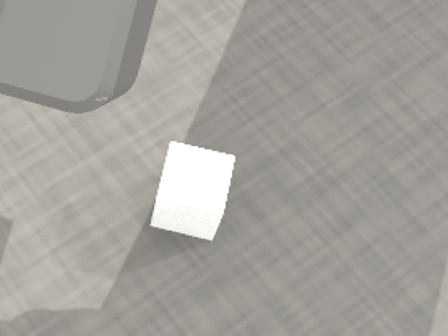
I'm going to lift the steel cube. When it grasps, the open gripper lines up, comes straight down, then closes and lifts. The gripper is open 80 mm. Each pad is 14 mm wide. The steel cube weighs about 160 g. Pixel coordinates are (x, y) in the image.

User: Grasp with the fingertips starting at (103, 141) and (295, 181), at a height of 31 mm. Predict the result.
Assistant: The fingers miss it, and close on air.
